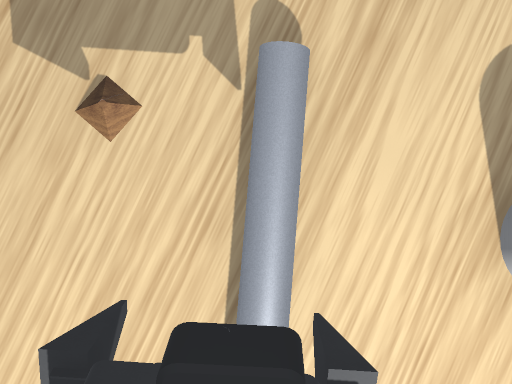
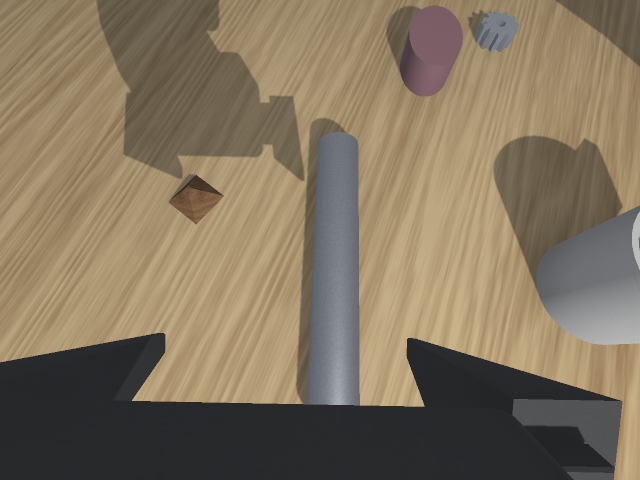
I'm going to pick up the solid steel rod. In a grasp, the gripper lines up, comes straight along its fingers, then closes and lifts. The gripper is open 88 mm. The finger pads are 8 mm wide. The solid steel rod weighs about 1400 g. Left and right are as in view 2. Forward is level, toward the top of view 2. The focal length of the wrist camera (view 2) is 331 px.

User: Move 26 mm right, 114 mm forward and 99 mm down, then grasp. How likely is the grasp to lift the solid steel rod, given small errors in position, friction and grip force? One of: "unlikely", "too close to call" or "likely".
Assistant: unlikely

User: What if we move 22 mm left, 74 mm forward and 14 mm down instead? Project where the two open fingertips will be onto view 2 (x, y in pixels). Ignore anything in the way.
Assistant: [156, 182] and [339, 186]

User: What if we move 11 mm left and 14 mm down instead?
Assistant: [152, 343] and [370, 348]

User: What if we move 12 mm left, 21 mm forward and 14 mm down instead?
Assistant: [159, 291] and [367, 295]

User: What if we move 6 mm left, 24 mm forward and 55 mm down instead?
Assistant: [204, 299] and [366, 303]
